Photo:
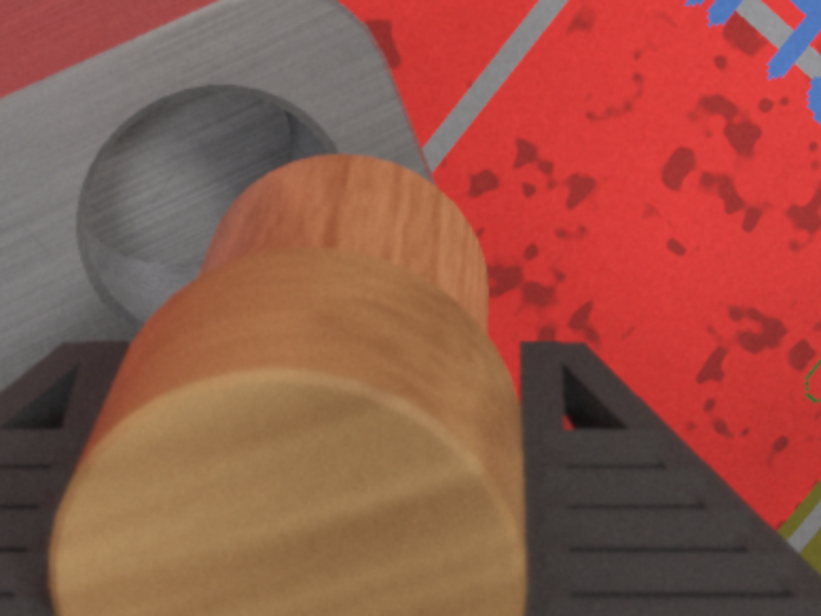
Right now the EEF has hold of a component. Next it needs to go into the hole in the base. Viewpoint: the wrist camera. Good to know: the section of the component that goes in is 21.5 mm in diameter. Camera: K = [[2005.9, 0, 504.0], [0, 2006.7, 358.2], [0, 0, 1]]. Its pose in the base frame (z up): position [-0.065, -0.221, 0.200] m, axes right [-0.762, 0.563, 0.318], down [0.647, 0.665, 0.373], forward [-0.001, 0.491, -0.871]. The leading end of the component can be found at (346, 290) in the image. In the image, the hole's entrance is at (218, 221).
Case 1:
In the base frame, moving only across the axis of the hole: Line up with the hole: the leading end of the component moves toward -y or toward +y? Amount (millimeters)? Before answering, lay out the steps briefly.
Move to the right ≈ -5.5 mm, along [-0.80, 0.59, 0.00]
Move toward the bottom of the picture ≈ 1.3 mm, along [0.59, 0.80, 0.00]
y: -5.5 × 0.59 + 1.3 × 0.8 = -2.2 mm
=> -y, 2.2 mm
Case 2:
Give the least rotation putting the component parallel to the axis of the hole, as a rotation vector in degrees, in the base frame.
[-11, -15, 0]
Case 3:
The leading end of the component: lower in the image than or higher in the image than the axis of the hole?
Higher
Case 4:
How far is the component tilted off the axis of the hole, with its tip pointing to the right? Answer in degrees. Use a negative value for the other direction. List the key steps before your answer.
Tip at (346, 290)
30 mm back along its center line: (311, 469)
If it were straight, that would be at (466, 455)
The difference has a component of 150.1 px to the left
At about 15.71 px/mm, that's 150.1 / 15.71 = 9.6 mm
Its rear end leans asin(9.6 / 30) = 19° that way, so its tip points to the right
=> +19
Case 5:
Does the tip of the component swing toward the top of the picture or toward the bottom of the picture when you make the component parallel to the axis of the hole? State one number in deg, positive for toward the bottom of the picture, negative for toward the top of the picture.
0
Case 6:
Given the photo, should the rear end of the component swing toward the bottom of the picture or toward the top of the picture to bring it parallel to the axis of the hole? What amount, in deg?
0°
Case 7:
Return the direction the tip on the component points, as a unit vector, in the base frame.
[-0.26, 0.18, -0.95]
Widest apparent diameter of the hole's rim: 260 px
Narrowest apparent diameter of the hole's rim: 242 px
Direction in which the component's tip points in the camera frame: [0.00, -0.40, 0.92]
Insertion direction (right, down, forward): [-0.32, -0.37, 0.87]
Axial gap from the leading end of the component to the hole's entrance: 22.4 mm
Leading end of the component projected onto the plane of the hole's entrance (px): (280, 199)
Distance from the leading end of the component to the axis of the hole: 5.6 mm
